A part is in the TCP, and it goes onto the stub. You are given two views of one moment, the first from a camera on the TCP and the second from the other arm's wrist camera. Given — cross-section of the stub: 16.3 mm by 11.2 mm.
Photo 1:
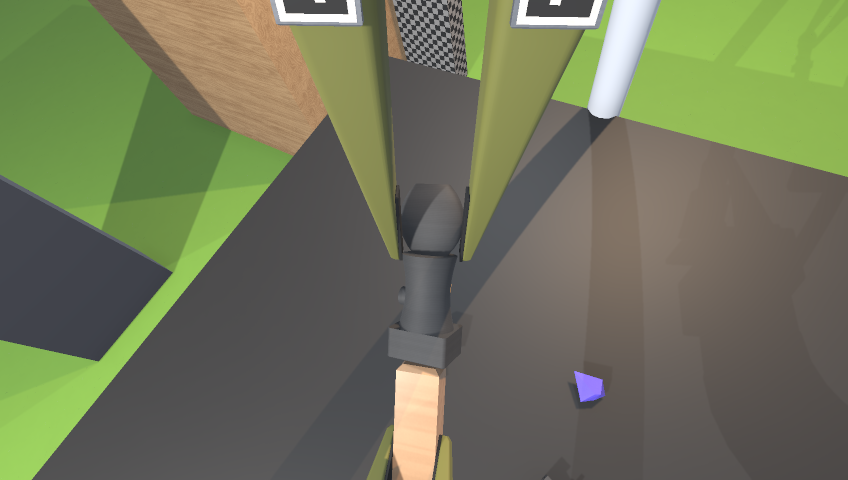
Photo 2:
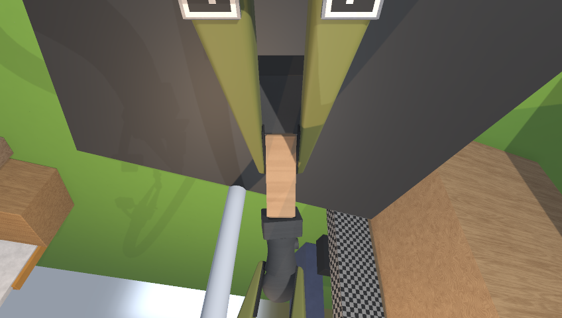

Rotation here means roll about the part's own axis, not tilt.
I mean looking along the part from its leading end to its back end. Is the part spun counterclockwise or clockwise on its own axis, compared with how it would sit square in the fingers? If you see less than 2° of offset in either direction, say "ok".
counterclockwise
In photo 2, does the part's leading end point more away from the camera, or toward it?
toward
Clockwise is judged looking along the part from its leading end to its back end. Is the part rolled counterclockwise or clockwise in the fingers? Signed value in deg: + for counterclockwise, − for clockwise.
24
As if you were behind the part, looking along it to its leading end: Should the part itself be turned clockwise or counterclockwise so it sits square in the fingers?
counterclockwise
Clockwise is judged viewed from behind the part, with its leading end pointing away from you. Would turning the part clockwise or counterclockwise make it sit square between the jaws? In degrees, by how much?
counterclockwise, 24°
